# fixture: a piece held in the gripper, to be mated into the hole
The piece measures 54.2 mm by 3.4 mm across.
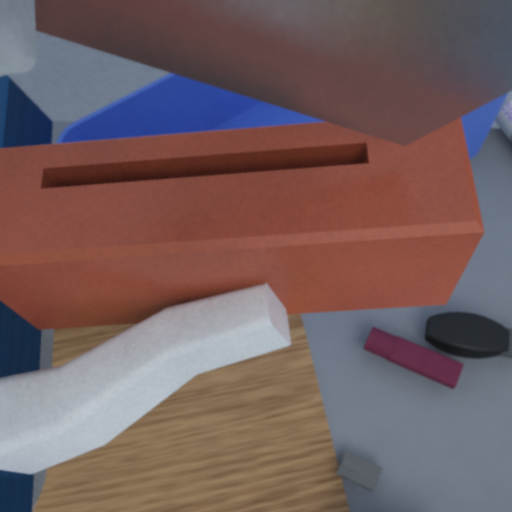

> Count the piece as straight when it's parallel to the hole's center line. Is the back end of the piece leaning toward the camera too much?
Yes
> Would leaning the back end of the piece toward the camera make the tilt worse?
Yes
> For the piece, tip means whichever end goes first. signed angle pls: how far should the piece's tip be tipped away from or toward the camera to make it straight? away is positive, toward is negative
-27°
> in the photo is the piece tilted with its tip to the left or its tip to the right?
left
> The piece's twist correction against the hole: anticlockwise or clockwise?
The twist correction is anticlockwise.
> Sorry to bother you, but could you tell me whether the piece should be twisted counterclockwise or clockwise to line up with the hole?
Counterclockwise
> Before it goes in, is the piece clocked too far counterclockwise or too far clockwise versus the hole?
clockwise
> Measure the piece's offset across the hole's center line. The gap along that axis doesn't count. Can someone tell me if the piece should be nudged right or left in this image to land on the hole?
It should be nudged left.
